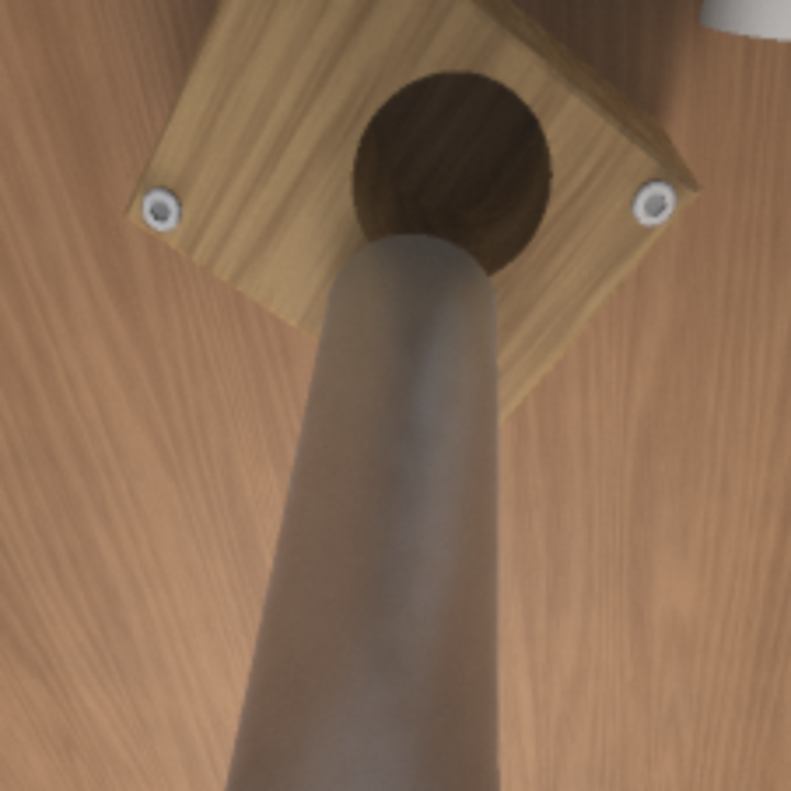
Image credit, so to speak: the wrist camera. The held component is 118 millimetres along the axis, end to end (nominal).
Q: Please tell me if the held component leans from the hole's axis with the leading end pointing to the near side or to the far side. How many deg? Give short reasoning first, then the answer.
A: Leading end at (411, 316)
50 mm back along its center line: (391, 509)
If it were straight, that would be at (392, 458)
The difference has a component of 52.5 px to the far side
At about 6.36 px/mm, that's 52.5 / 6.36 = 8.3 mm
Its tail end leans asin(8.3 / 50) = 10° that way, so its leading end points to the near side
Answer: 10 deg to the near side
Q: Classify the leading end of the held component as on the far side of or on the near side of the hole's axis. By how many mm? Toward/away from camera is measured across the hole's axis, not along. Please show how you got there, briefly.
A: Leading end at (411, 316), hole at (450, 185)
Gap along the axis ≈ 5.2 mm
Pushed straight in, it lands at (413, 305)
Its miss has a component of 122.6 px to the far side
Scale that way ≈ 6.06 px/mm
Offset = 122.6 / 6.06 = 20.2 mm
Answer: 20.2 mm to the far side
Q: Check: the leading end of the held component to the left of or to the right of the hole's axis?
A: Left
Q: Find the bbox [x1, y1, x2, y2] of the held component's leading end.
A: [327, 234, 497, 389]
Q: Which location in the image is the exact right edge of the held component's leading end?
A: (496, 324)
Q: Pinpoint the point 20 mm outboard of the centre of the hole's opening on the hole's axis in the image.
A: (447, 223)
